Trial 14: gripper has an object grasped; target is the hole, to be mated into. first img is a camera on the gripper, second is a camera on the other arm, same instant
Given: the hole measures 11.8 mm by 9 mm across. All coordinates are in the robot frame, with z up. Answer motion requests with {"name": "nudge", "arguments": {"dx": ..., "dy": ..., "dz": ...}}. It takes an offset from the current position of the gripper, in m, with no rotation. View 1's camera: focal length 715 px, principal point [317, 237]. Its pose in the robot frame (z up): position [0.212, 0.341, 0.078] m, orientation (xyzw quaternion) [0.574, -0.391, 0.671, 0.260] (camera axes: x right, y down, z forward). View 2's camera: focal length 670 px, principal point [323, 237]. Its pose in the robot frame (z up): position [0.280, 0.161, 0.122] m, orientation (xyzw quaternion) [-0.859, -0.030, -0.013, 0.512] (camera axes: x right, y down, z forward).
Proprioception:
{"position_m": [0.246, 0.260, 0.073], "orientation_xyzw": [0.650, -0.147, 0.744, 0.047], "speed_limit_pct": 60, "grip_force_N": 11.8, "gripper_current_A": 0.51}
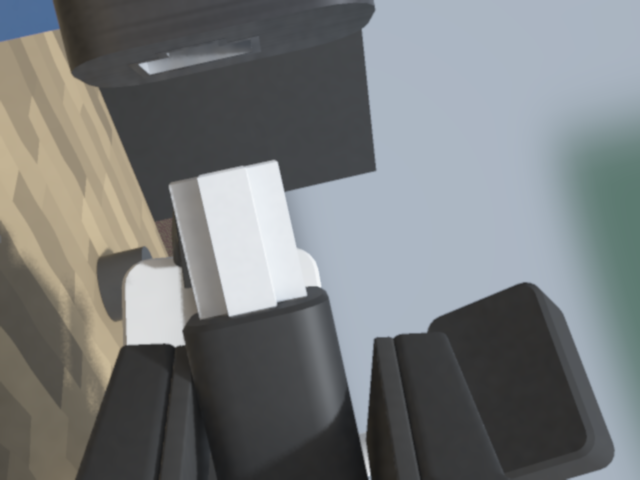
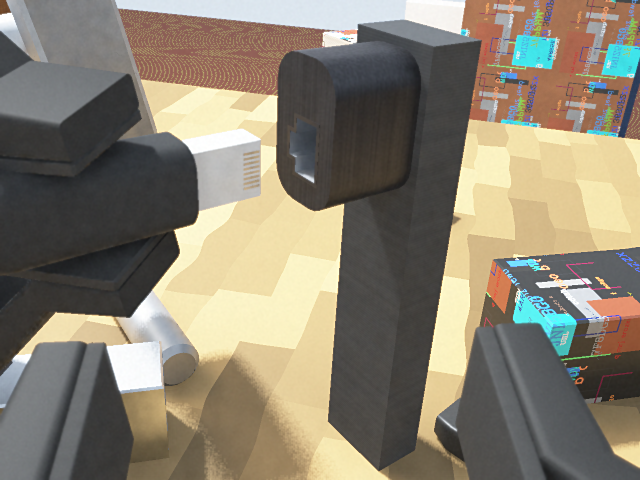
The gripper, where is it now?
[0.246, 0.260, 0.073]
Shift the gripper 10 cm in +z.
{"name": "nudge", "arguments": {"dx": 0.000, "dy": 0.000, "dz": 0.100}}
